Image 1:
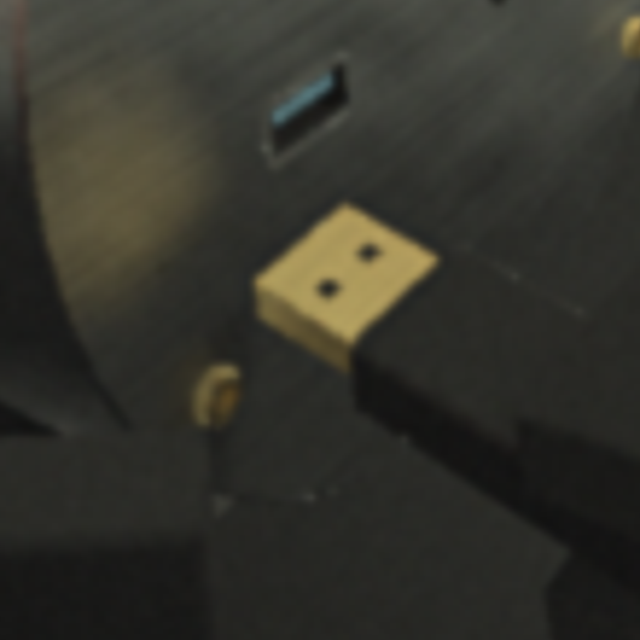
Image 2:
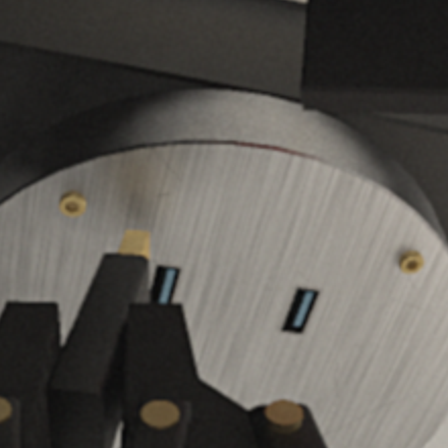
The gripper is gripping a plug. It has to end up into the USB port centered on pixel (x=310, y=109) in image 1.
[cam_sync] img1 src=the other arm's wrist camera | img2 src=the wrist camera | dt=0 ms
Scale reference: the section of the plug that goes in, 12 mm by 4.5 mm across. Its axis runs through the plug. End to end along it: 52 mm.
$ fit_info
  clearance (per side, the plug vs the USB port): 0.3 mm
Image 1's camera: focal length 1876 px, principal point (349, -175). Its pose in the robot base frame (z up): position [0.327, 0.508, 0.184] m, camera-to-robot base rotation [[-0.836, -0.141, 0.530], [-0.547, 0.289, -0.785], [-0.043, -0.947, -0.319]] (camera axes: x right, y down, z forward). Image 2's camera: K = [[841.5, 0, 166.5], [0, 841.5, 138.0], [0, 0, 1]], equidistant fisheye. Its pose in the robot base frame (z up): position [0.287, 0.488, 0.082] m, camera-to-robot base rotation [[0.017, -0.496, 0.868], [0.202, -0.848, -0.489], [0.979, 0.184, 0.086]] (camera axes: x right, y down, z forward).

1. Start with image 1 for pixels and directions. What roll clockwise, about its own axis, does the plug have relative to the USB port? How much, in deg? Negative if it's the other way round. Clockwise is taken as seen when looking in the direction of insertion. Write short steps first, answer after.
Across its tip, its midline runs from (255, 299) to (346, 221)
Matched to the USB port, that would run from (255, 288) to (345, 231)
So it's rolled about 12° counterclockwise
=> -12

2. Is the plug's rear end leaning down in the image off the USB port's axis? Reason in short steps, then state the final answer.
Tip at (302, 259)
20 mm back along its center line: (480, 368)
If it were straight, that would be at (497, 324)
The difference has a component of 47.6 px down in the image
At about 12.36 px/mm, that's 47.6 / 12.36 = 3.9 mm
Its rear end leans asin(3.9 / 20) = 11° that way, so its tip points up in the image
=> Yes

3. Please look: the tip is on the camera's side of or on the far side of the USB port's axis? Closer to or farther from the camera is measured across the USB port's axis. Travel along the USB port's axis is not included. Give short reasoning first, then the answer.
Image 1: tip at (302, 259), USB port at (310, 109)
Image 2: tip at (137, 257), USB port at (162, 289)
Let g be the gap along the axis, d the offset away from image 1's camera, and s the offset downward in image 1
s ≈ 13.2 mm
In image 1 it looks 2.8 mm out along the axis: 0.85 g + 0.53 d - 0.02 s = 2.8
In image 2 it looks -4.9 mm across the axis (right is positive): -0.71 d - 0.7 s = -4.9
Solving: g = 7.4 mm, d = -6.1 mm
=> Camera's side
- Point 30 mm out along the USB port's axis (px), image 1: (593, 187)
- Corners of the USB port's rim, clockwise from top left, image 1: (269, 111), (346, 59), (348, 106), (272, 161)
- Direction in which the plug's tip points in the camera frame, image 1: [-0.75, -0.32, 0.57]
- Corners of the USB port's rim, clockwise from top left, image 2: (156, 263), (181, 268), (168, 313), (144, 309)
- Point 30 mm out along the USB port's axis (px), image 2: (159, 394)
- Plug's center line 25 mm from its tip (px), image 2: (112, 329)
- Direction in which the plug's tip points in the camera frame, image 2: [0.14, -0.35, 0.93]
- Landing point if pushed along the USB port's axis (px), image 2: (139, 234)
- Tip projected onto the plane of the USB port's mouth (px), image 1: (234, 237)

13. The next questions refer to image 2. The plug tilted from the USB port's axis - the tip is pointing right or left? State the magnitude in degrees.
8° right

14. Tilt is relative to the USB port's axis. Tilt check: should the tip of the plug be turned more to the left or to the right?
left
